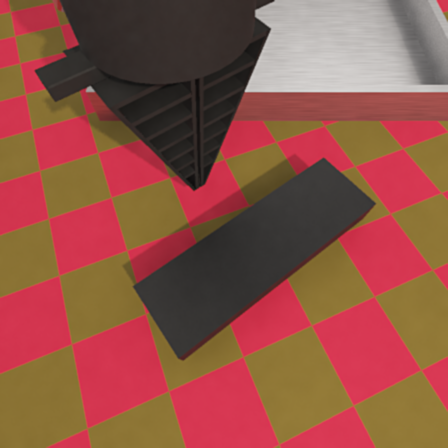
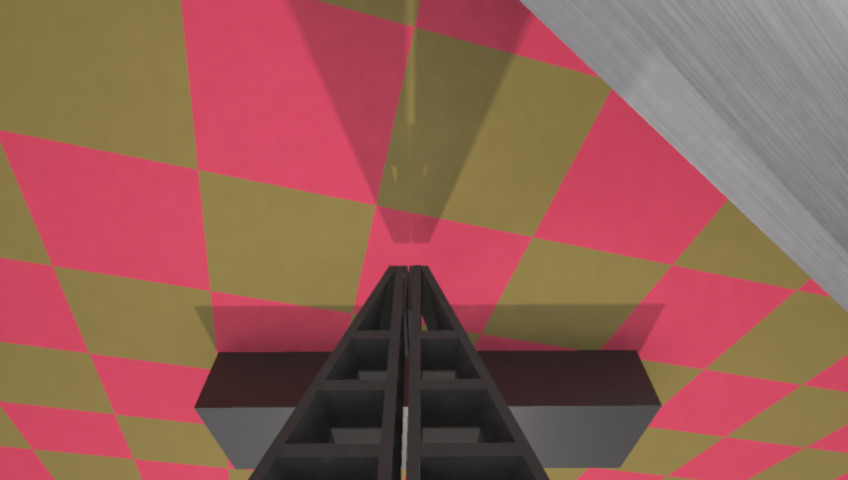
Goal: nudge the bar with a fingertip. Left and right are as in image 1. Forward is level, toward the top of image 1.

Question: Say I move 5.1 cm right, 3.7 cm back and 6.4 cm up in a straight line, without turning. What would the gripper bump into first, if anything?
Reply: Nothing
